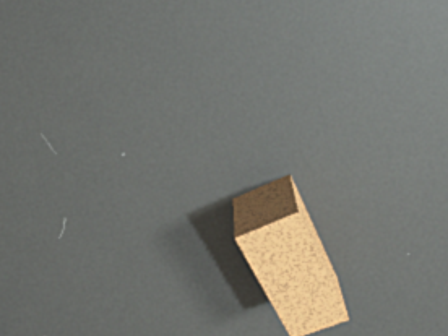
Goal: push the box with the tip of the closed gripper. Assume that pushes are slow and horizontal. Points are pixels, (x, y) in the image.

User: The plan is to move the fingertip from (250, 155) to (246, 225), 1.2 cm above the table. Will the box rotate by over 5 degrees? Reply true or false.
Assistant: true
